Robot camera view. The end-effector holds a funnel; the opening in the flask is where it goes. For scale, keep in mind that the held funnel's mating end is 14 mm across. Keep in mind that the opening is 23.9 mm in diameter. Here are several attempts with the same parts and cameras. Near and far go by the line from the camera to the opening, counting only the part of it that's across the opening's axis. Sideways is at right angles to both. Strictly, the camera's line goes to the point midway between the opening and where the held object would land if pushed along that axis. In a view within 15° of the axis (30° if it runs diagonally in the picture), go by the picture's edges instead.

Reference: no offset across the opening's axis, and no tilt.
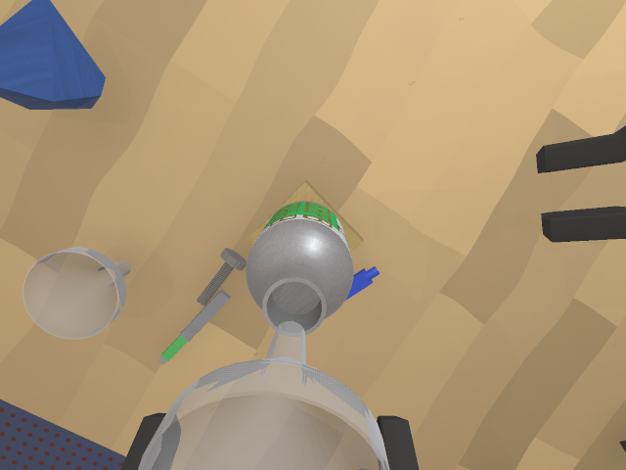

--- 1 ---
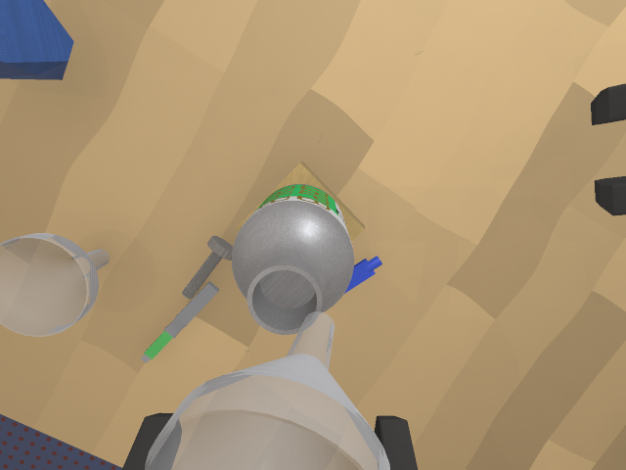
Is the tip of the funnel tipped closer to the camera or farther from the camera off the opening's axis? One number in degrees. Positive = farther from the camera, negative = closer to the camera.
-6.0
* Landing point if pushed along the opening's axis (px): x=319, y=320
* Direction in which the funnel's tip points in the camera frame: [0.19, -0.33, 0.93]

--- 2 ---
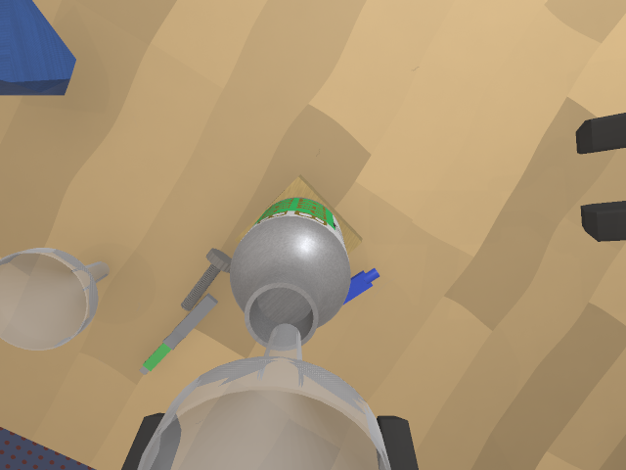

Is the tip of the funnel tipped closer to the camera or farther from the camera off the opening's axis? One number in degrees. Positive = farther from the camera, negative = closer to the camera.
1.8
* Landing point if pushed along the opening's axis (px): x=286, y=334
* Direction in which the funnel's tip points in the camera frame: [-0.01, -0.21, 0.98]

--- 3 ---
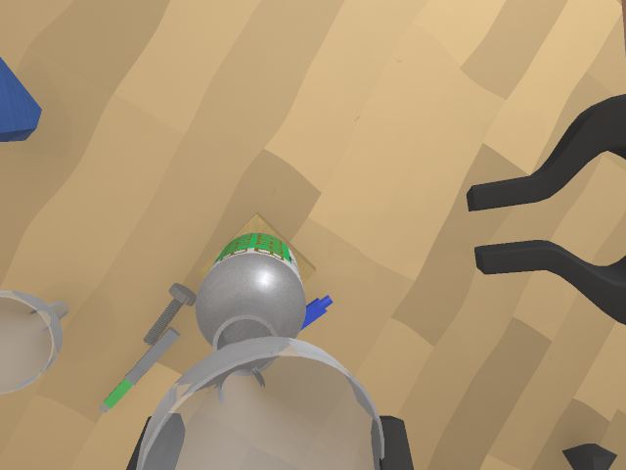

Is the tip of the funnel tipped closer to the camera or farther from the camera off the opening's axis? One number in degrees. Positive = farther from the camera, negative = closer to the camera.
9.6
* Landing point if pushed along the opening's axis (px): x=236, y=335
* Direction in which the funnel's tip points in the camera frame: [-0.33, -0.04, 0.94]

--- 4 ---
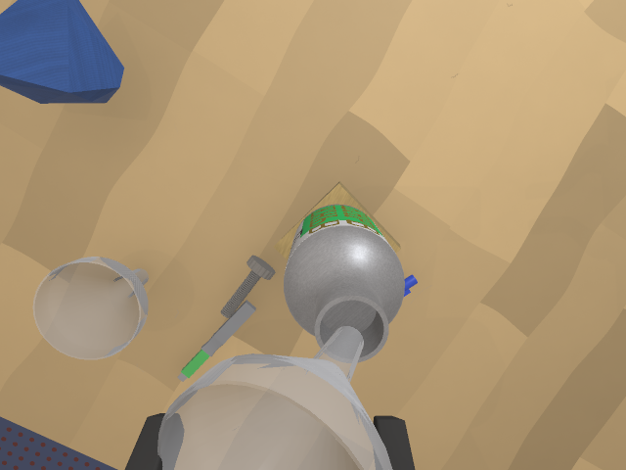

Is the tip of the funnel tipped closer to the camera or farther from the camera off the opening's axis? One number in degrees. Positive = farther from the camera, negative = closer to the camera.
4.3
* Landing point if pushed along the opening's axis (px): x=347, y=334
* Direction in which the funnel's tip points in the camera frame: [0.36, -0.21, 0.91]

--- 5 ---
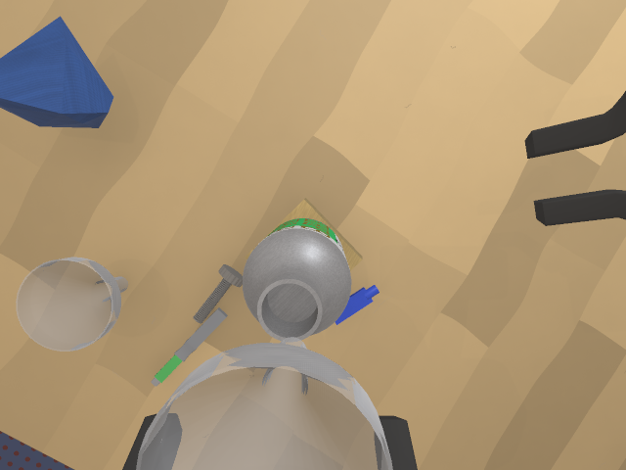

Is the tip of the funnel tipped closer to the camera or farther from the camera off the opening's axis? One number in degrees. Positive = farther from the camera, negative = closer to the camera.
2.5
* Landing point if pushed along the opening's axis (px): x=295, y=331
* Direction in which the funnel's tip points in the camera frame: [0.02, -0.09, 1.00]

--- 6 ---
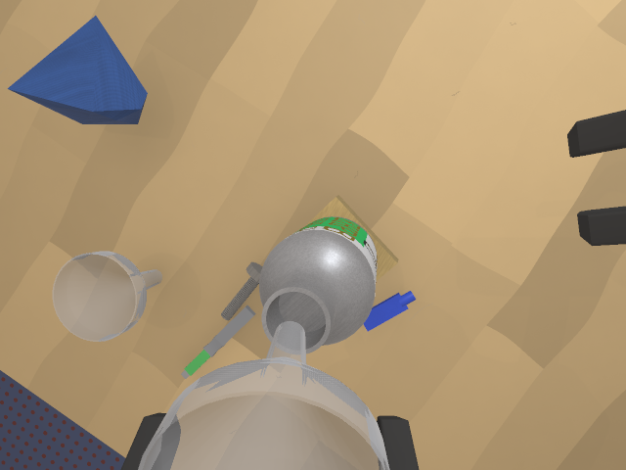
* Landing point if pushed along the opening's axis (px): x=295, y=326
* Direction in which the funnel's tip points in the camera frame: [0.02, -0.23, 0.97]

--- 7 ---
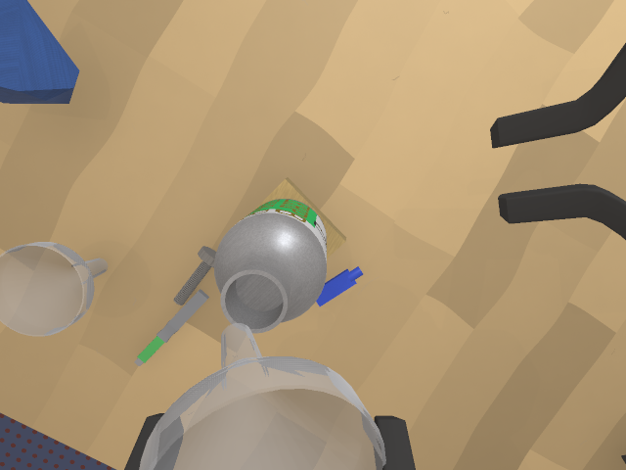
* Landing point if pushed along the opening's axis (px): x=247, y=316
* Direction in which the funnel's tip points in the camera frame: [-0.30, -0.22, 0.93]
